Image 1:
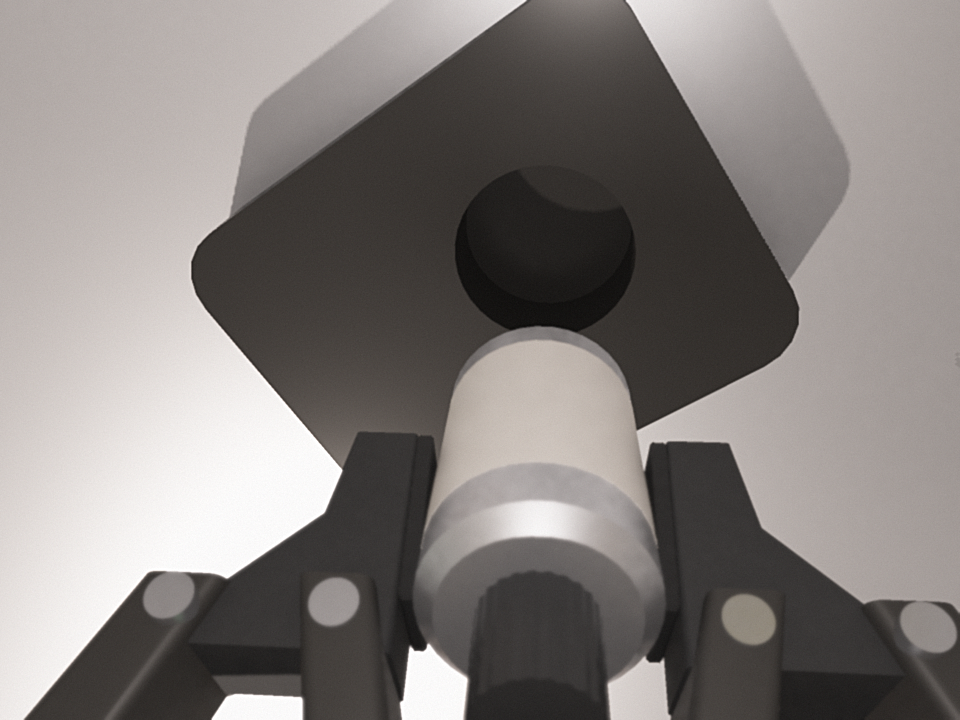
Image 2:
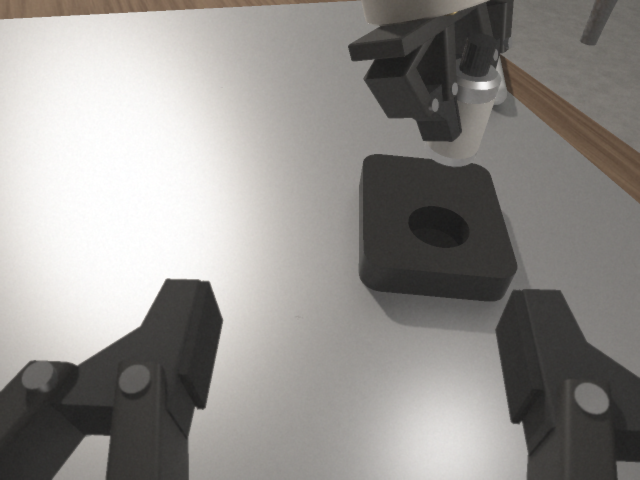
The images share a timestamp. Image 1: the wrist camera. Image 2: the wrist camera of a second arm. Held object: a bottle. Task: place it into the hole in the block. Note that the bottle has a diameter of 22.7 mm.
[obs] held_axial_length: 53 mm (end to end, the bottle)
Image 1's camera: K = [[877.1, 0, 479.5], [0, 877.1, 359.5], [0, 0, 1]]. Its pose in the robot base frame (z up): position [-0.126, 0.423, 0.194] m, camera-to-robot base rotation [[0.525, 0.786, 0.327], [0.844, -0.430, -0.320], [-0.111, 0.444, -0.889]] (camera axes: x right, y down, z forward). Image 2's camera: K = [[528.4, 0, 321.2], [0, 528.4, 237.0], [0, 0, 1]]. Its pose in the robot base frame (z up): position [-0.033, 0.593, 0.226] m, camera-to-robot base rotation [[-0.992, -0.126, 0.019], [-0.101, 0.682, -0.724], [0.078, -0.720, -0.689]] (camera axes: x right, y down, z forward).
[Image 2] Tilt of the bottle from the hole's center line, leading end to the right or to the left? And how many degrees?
0°
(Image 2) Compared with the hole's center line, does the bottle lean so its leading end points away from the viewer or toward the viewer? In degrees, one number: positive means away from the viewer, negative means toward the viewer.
+3
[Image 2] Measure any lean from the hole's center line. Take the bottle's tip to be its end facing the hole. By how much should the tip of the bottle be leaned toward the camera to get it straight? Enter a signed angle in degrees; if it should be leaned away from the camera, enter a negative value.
3°
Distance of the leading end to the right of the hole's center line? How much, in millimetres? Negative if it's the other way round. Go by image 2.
-5.2
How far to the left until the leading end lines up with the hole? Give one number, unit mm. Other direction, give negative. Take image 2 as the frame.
-5.2
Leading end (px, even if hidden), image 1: (540, 400)
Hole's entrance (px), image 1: (544, 255)
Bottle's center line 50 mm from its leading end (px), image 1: (536, 703)
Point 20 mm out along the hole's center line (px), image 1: (538, 300)
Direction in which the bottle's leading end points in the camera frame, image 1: [0.07, -0.43, 0.90]
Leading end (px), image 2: (448, 154)
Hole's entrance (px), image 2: (438, 226)
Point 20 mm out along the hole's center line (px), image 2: (448, 194)
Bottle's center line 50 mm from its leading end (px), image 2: (480, 47)
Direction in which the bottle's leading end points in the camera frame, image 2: [-0.06, 0.69, 0.72]
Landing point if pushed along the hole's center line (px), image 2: (428, 223)
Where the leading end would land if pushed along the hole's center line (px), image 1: (552, 282)
